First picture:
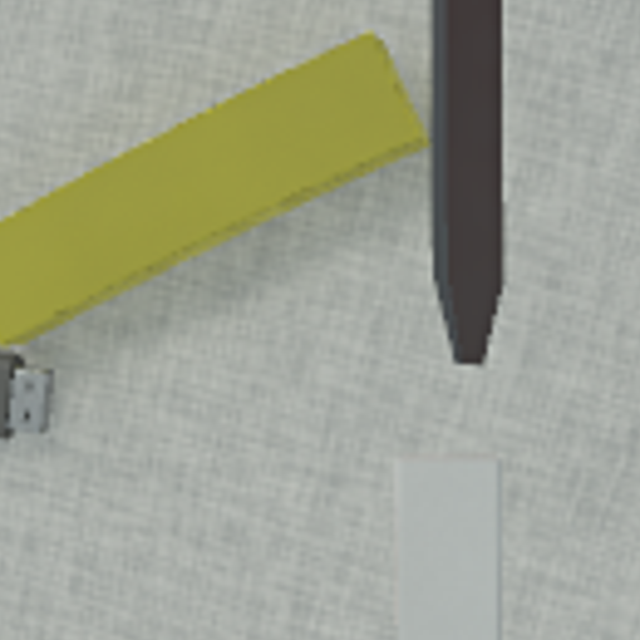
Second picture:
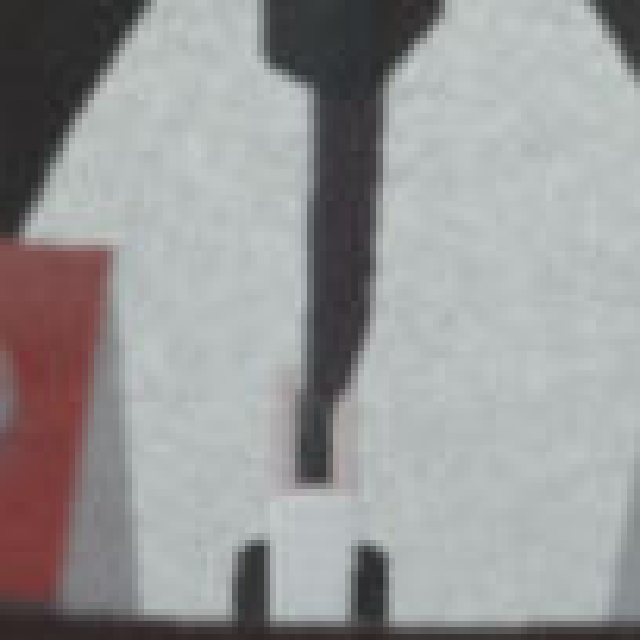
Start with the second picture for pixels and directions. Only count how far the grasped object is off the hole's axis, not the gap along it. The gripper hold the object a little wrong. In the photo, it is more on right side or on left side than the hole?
Right side
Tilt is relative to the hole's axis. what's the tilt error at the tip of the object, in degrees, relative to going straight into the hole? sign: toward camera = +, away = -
-2°
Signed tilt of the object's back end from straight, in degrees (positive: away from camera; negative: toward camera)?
-2°
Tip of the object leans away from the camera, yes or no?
Yes
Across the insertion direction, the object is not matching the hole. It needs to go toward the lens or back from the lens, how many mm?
Back from the lens, 2 mm.
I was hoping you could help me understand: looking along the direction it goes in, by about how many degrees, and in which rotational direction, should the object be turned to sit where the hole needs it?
31° counterclockwise
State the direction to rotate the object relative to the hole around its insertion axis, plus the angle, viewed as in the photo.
counterclockwise, 31°
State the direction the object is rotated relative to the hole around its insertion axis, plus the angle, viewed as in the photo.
clockwise, 31°
